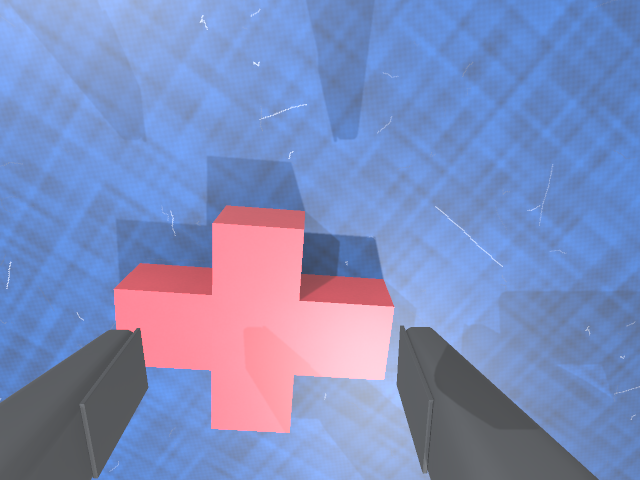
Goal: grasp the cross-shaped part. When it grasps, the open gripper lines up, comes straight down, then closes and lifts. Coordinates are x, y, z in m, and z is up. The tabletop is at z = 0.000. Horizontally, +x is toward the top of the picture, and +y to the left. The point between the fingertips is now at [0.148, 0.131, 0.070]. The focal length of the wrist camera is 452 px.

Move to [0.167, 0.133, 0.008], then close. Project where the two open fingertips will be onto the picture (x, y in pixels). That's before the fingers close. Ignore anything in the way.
[193, 217] and [363, 217]

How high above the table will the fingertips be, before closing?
0.008 m

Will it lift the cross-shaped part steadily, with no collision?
Yes
